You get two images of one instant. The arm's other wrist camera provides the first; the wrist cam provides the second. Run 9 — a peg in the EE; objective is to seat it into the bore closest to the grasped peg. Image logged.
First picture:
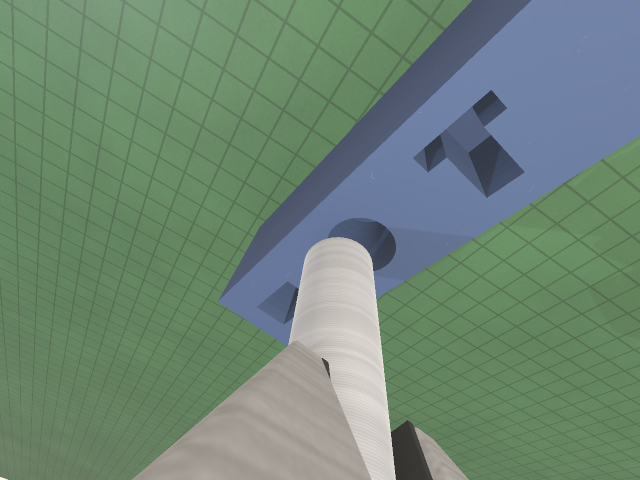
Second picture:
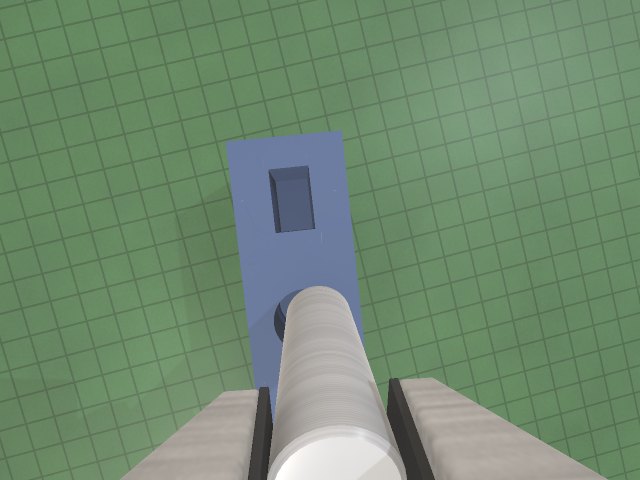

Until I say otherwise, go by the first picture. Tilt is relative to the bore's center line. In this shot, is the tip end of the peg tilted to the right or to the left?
It's tilted to the left.
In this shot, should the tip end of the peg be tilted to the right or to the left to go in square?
It should be tilted to the right.
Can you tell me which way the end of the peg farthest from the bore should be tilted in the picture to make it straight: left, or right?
Left
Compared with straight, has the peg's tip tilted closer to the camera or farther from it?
Farther from the camera.
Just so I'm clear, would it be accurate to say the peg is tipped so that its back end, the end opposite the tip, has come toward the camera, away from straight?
Yes
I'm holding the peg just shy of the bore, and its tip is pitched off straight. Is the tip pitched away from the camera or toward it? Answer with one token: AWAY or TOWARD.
AWAY
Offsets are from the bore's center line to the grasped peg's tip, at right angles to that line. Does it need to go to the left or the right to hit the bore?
right
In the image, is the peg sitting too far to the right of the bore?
No
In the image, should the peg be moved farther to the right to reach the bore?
Yes
